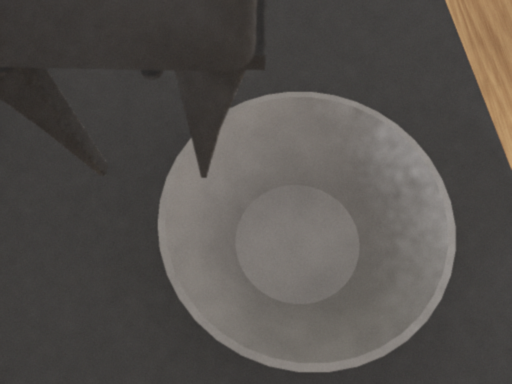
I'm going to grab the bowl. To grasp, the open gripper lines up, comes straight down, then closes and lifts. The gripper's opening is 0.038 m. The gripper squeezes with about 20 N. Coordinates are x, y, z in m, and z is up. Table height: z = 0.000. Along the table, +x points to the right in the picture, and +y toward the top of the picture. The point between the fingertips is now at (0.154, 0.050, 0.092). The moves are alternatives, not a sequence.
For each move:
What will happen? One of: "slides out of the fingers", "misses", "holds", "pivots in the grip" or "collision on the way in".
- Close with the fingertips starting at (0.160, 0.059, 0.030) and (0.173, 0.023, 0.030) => collision on the way in
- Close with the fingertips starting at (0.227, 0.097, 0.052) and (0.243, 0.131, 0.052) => misses
